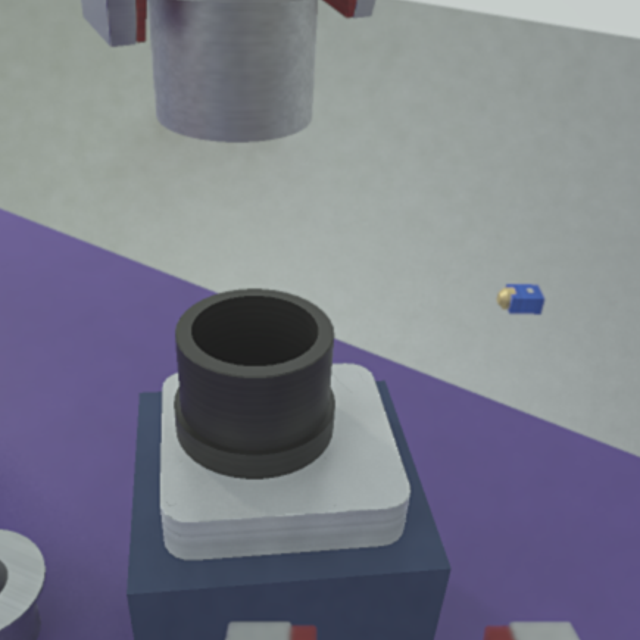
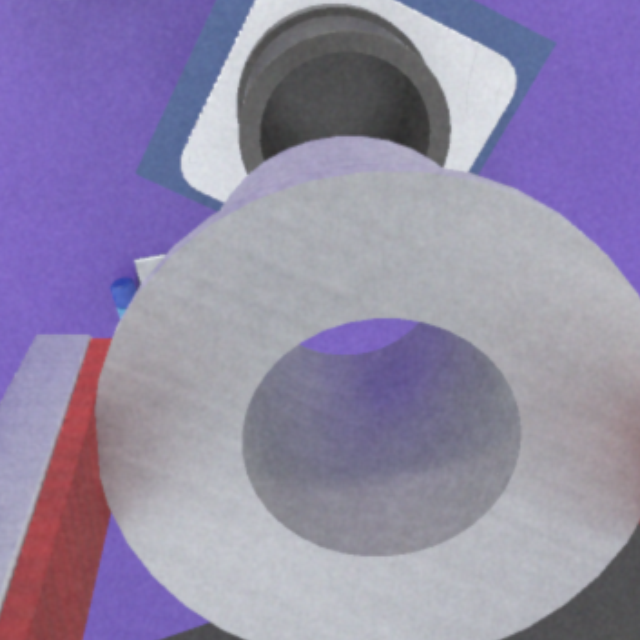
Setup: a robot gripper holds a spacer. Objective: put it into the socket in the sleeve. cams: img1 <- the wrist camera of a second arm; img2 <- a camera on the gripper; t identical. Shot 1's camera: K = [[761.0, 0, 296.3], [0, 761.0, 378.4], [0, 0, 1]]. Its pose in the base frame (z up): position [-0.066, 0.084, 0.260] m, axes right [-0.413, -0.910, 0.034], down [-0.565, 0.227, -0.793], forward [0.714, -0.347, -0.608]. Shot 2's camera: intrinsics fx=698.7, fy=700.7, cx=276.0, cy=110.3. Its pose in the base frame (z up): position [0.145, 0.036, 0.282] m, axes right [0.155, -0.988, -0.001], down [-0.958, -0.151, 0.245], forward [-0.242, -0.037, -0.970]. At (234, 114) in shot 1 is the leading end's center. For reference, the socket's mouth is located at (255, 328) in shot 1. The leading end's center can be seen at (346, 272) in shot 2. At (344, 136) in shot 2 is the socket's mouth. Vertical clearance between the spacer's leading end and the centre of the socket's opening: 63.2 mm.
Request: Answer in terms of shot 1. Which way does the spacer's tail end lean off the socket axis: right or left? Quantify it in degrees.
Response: 0°
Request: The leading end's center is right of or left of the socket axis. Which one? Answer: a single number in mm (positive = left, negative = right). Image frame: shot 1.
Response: 4.9
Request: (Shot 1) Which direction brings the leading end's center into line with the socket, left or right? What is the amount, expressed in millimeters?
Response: Right, 4.9 mm
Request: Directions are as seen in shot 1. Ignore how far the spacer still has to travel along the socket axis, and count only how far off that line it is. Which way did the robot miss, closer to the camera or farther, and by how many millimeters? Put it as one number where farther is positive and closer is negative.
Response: -2.9 mm
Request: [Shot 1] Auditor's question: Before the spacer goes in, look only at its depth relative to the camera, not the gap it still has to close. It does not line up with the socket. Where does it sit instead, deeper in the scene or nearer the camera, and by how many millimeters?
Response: Nearer the camera, 2.9 mm
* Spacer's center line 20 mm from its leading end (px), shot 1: (233, 23)
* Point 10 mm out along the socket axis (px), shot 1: (255, 299)
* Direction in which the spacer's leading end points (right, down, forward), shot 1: [-0.04, 0.79, 0.61]
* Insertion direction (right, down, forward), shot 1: [-0.03, 0.79, 0.61]
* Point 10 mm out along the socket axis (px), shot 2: (349, 149)
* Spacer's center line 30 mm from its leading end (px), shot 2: (379, 433)
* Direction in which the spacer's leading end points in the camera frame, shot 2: [0.00, -0.25, 0.97]
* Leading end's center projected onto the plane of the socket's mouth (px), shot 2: (318, 136)
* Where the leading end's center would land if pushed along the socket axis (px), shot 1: (238, 334)
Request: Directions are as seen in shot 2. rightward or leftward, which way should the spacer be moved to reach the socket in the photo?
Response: rightward
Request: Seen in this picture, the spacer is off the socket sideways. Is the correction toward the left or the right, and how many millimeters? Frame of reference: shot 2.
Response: Toward the right, 5.5 mm
